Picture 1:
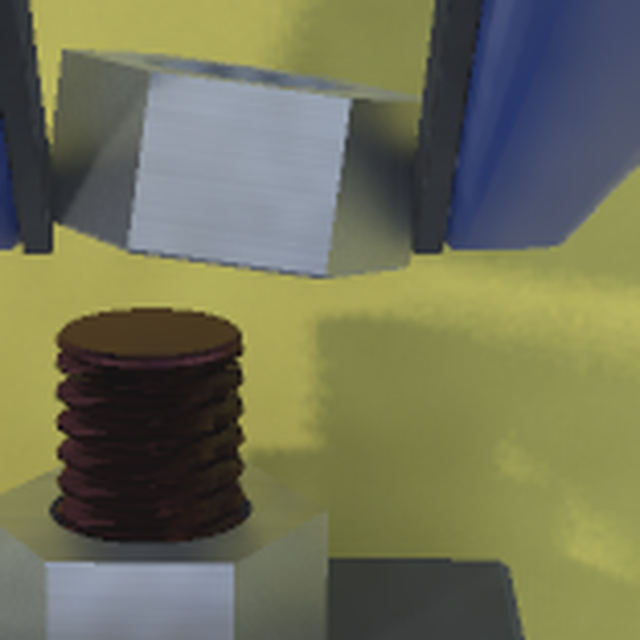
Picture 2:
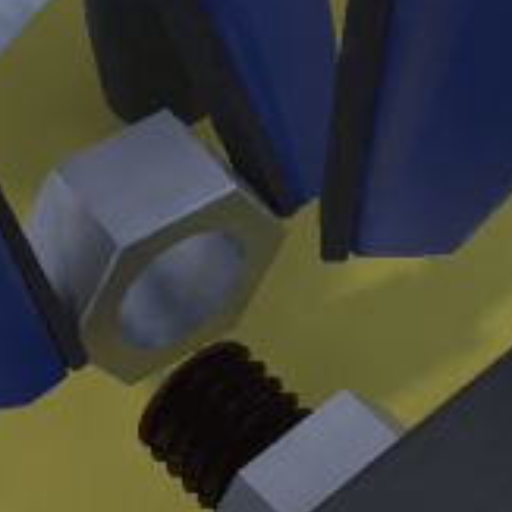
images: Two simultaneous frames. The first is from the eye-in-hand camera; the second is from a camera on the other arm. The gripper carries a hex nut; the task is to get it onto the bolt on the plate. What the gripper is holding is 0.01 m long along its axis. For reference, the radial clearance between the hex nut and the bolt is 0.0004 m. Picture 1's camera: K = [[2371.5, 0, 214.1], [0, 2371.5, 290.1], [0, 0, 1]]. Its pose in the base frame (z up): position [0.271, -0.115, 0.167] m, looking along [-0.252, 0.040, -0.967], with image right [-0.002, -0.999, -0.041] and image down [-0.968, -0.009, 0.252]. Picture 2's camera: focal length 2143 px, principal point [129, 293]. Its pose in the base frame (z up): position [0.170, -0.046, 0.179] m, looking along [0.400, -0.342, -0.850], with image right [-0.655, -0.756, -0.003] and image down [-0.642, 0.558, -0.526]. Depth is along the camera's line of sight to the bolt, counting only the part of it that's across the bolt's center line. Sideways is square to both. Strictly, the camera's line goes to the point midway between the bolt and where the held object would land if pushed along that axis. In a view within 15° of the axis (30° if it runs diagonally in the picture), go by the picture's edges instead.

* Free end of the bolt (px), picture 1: [149, 330]
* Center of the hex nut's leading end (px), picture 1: [225, 244]
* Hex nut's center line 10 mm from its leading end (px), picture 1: [248, 78]
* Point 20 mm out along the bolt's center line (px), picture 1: [146, 6]
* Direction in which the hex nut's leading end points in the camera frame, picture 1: [-0.14, 0.98, 0.15]
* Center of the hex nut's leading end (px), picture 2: [182, 290]
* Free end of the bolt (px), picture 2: [188, 390]
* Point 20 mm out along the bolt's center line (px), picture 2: [32, 236]
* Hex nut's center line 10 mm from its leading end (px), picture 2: [116, 214]
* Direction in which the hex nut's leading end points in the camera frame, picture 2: [0.54, 0.65, -0.53]
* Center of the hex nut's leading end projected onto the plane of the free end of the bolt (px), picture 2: [232, 339]
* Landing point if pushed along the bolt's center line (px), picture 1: [225, 344]
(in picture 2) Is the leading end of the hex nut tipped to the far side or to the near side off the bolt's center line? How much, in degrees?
9° to the near side
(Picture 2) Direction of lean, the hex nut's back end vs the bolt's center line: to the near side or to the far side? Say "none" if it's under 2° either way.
Far side
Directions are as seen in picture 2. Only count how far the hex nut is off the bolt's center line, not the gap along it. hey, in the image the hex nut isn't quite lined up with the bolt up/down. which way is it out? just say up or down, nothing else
up
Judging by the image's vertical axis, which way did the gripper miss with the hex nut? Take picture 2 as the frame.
Up
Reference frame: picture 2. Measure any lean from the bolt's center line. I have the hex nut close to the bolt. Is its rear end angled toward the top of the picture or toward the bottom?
Top
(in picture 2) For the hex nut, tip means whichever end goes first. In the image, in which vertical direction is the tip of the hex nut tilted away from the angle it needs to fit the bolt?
Down
